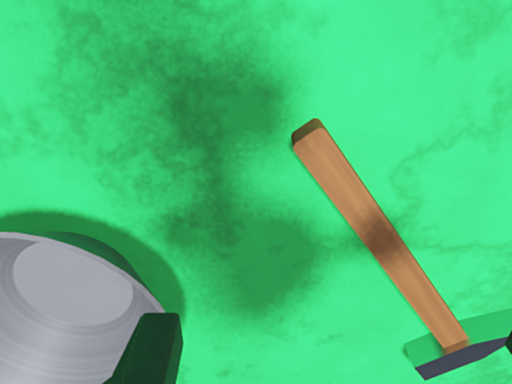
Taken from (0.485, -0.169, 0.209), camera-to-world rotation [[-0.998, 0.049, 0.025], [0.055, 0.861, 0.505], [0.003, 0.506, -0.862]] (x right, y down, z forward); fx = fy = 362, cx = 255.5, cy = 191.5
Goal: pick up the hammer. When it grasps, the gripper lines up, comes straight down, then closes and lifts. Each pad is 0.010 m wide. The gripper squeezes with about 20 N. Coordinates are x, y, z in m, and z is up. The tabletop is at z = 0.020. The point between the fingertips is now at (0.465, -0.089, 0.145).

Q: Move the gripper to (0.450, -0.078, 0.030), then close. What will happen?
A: It swings in the fingers, since they grip too far from its center of mass.

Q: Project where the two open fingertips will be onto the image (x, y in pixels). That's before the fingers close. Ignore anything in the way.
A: (248, 166) and (404, 167)

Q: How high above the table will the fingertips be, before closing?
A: 0.010 m

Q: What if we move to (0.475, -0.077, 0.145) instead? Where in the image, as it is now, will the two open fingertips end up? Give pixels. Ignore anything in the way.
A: (153, 359) and (461, 359)
